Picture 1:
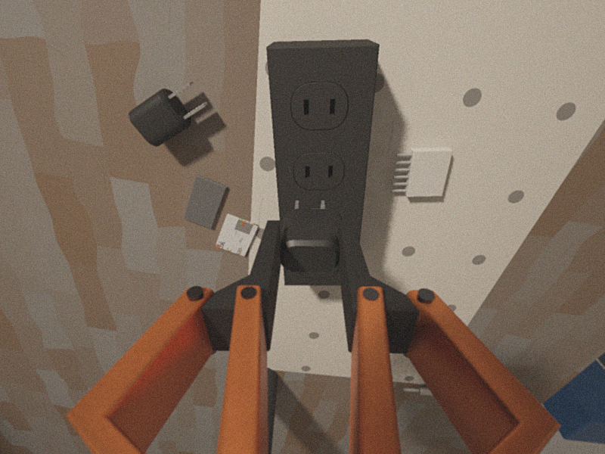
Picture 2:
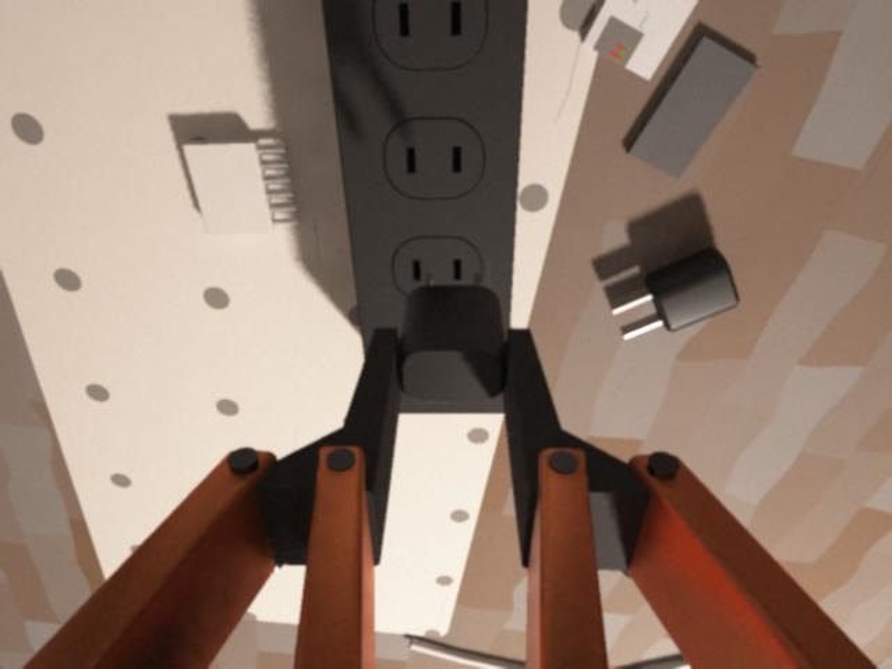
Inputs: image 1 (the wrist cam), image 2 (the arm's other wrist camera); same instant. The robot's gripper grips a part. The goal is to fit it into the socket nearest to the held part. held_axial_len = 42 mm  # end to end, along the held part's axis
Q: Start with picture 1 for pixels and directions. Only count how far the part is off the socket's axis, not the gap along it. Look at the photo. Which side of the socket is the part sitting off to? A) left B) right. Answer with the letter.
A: A
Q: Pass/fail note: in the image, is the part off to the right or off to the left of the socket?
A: Off to the left
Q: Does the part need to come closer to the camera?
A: Yes.
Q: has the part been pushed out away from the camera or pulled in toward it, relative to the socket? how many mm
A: pushed out away from the camera, 7.8 mm
